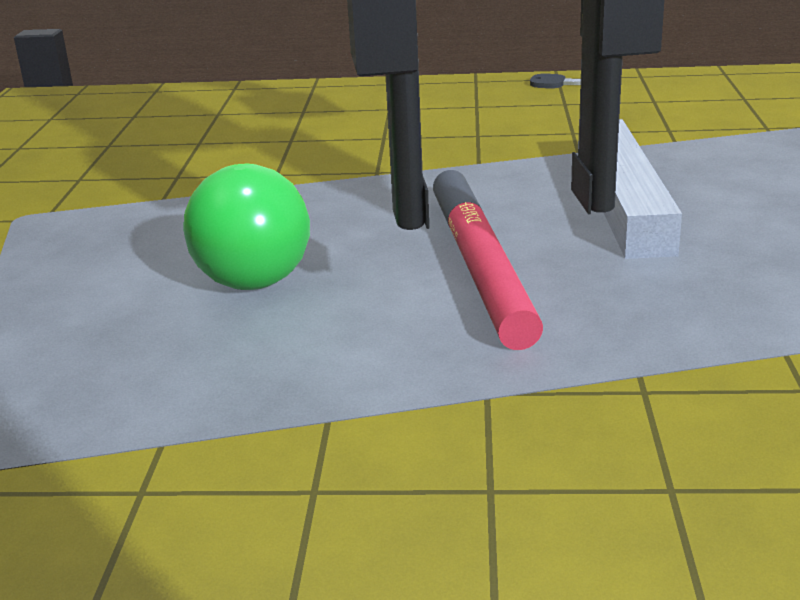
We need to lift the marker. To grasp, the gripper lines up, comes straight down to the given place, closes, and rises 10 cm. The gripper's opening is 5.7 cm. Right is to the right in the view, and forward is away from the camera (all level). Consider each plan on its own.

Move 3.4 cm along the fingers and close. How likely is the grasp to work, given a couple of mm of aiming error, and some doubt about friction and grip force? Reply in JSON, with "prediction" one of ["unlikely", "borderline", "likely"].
{"prediction": "likely"}

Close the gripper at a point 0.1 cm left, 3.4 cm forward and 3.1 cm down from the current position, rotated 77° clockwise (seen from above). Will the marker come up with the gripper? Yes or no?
No

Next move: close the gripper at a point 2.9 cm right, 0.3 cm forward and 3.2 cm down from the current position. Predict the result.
A finger hits the marker on the way in.

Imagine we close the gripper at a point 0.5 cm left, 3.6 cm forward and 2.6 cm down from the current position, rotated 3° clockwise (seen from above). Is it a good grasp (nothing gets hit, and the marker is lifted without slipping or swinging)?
No.

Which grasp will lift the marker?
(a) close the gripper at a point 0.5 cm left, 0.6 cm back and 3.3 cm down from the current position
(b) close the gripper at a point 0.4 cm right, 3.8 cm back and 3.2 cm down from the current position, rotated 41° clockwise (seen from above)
(a)

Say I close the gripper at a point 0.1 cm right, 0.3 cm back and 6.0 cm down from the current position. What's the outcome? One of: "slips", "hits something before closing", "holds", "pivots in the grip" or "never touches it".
hits something before closing

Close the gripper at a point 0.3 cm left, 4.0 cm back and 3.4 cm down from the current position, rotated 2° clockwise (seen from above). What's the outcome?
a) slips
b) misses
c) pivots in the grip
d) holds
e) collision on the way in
d

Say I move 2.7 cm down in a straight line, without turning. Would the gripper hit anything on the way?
No

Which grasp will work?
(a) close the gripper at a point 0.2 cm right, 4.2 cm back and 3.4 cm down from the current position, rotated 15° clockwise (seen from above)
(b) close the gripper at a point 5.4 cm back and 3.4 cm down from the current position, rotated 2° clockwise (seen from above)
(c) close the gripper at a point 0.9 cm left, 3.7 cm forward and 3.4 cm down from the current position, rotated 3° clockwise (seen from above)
(c)
